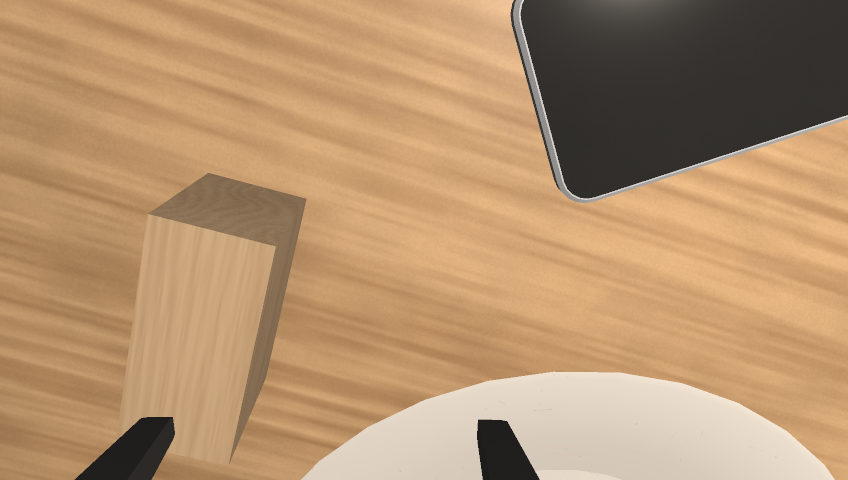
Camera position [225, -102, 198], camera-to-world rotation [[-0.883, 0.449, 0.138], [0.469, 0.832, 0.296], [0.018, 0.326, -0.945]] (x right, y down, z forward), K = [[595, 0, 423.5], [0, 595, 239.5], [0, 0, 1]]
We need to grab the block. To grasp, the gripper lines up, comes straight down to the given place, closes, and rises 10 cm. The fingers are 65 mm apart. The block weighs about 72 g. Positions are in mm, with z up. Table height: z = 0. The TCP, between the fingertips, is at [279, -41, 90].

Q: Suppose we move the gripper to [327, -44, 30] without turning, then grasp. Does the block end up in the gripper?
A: Yes
